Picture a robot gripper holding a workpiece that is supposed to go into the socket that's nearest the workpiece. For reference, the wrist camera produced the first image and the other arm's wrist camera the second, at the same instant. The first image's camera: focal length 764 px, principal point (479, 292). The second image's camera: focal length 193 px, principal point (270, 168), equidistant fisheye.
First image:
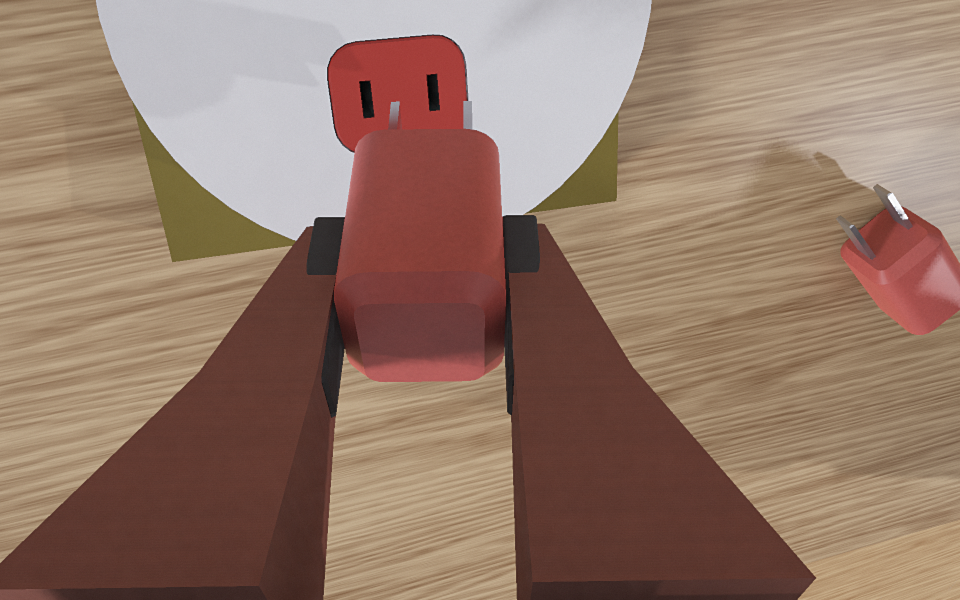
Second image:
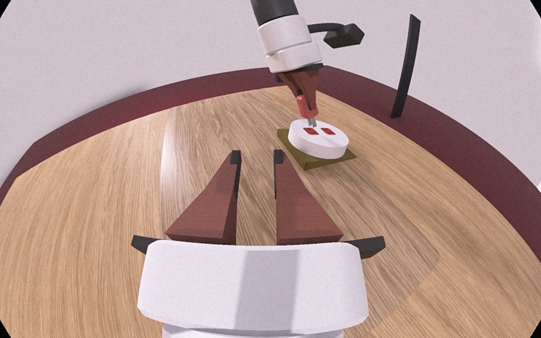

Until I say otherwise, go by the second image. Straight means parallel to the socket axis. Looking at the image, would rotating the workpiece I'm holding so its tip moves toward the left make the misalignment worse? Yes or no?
No
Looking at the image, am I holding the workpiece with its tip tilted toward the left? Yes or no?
No
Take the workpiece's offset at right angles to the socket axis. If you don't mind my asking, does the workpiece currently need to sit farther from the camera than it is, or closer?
farther
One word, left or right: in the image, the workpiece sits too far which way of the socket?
right
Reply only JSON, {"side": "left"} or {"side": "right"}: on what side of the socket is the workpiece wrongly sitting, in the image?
{"side": "right"}
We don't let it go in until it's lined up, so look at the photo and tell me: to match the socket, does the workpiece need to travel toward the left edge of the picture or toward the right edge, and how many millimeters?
Toward the left edge, 0.9 mm
